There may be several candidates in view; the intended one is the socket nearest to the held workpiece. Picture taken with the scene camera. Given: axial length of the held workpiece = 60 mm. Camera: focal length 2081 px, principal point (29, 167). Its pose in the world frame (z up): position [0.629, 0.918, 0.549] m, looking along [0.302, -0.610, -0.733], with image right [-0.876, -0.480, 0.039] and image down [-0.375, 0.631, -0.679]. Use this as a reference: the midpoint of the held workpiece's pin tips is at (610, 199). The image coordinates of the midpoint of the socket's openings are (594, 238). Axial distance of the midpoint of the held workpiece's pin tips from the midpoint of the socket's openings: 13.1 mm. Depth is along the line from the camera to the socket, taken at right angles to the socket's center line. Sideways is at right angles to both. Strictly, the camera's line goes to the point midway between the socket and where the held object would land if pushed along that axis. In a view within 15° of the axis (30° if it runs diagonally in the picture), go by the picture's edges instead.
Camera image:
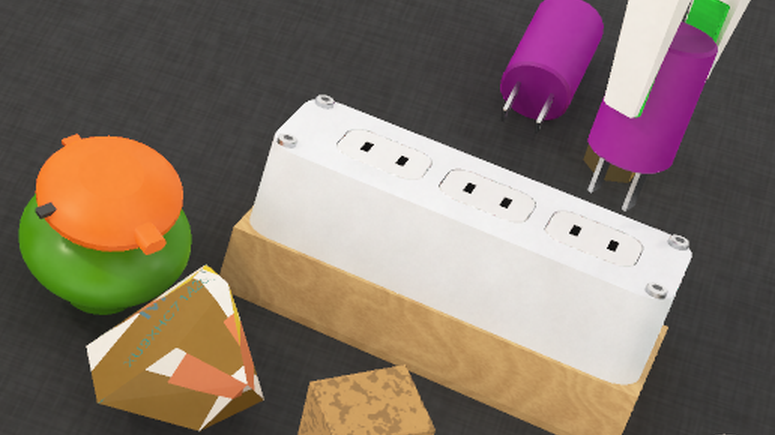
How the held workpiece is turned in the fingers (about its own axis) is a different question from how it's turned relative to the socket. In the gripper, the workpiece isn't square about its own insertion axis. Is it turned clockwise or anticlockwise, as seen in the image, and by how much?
anticlockwise, 6.0°
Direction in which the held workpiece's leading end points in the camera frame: [-0.20, 0.86, 0.48]
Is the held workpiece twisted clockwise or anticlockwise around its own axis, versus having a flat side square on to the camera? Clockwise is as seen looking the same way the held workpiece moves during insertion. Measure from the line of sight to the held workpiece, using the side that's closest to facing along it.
Clockwise
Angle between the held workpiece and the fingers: 0.0°
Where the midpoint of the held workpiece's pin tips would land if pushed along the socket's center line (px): (597, 233)
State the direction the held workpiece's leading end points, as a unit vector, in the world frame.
[0.00, 0.35, -0.94]
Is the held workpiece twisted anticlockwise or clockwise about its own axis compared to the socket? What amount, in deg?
Clockwise, 16.5°
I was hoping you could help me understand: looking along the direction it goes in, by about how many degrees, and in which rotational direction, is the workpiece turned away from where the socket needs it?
16.5° clockwise
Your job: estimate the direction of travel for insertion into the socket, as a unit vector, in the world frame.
[0.00, 0.35, -0.94]
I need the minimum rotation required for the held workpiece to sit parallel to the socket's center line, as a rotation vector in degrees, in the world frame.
[0, 0, 0]
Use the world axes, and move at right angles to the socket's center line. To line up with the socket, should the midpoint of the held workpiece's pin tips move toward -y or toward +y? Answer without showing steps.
+y
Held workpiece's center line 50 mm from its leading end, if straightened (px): (664, 63)
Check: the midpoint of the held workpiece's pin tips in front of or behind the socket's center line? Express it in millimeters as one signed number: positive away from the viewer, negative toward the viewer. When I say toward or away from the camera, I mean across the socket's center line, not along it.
4.3
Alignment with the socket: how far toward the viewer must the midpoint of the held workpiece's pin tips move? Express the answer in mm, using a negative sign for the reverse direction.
4.3
